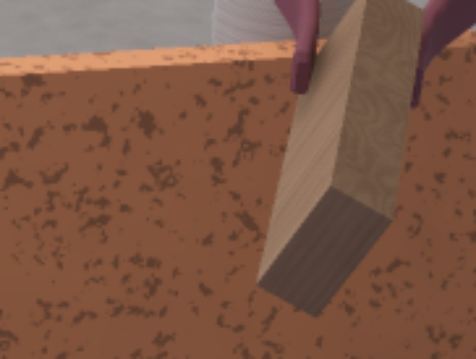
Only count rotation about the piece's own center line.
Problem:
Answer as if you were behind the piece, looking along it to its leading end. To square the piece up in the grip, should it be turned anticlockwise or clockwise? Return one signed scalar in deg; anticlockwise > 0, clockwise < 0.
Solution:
-26
